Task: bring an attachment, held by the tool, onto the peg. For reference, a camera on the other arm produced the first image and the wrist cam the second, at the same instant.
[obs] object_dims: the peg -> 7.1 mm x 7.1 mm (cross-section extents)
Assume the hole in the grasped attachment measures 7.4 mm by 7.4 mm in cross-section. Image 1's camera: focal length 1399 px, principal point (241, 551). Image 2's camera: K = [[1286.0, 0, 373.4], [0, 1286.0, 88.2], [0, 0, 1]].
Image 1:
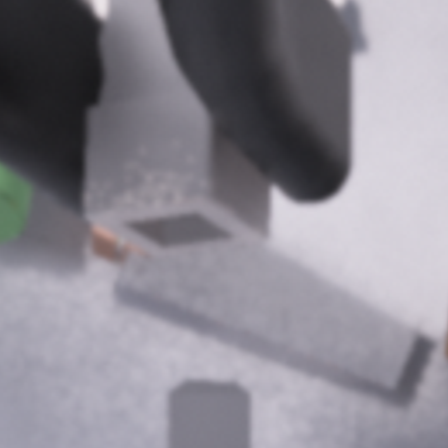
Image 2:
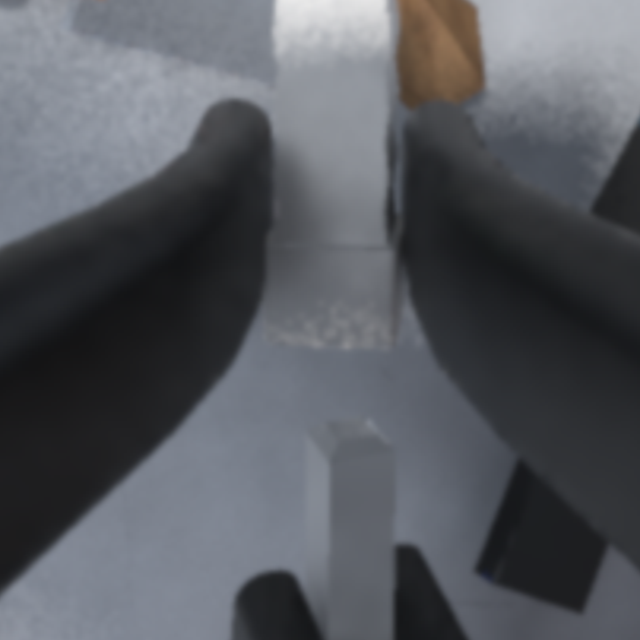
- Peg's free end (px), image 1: (209, 384)
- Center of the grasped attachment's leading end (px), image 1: (179, 230)
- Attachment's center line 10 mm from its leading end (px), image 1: (181, 118)
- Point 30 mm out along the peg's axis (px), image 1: (214, 51)
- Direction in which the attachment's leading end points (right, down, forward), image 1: [-0.02, 1.00, -0.09]
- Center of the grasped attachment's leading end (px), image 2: (336, 324)
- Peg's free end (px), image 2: (350, 428)
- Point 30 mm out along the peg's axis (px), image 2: (354, 141)
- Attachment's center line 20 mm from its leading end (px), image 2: (337, 121)
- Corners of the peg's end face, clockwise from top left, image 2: (323, 422), (362, 416), (378, 434), (338, 441)
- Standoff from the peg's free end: 12.8 mm
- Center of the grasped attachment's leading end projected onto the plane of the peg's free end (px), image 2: (335, 446)
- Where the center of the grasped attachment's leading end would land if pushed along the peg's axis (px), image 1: (177, 377)

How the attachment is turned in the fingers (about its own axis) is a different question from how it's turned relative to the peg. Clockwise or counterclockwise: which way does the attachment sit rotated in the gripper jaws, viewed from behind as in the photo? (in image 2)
Clockwise

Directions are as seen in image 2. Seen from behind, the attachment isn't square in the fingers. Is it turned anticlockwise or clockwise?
clockwise

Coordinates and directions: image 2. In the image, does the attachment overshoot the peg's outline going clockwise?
Yes.

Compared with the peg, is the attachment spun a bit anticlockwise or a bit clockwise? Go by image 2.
clockwise

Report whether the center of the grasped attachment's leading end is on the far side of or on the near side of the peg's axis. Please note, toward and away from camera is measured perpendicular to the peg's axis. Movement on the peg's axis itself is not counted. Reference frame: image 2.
Near side

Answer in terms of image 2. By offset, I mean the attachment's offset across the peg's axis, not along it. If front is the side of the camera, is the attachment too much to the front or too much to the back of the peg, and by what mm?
Too much to the front, 3.9 mm.

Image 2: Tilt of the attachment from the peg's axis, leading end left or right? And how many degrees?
0°

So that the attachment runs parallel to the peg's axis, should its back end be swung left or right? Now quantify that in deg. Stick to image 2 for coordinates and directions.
0°
